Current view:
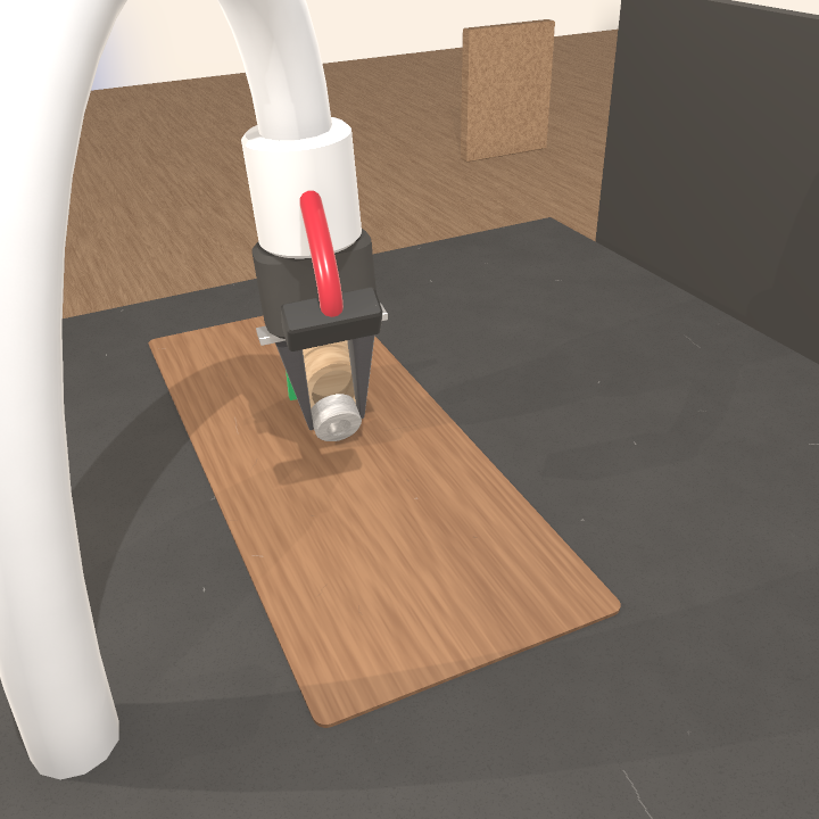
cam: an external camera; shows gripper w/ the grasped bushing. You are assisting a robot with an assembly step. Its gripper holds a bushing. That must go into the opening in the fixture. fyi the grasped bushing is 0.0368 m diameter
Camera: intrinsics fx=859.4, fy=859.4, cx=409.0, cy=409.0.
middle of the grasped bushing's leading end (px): (332, 409)
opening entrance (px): (336, 391)
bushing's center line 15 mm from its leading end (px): (337, 424)
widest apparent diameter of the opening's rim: 49 px
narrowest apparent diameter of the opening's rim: 41 px
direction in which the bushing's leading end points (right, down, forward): [-0.33, -0.77, 0.55]
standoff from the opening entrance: 16.0 mm
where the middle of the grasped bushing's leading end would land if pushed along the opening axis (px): (327, 399)
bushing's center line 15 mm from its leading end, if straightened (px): (336, 419)

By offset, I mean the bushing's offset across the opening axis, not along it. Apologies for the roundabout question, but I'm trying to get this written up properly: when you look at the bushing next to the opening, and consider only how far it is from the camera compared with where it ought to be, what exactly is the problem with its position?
It's too far from the camera

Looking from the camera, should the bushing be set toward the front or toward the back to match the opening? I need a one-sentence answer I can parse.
It should be set toward the front.

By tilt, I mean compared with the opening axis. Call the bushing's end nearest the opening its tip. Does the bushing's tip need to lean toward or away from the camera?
It needs to lean away from the camera.

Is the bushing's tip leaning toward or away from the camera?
It's leaning toward the camera.
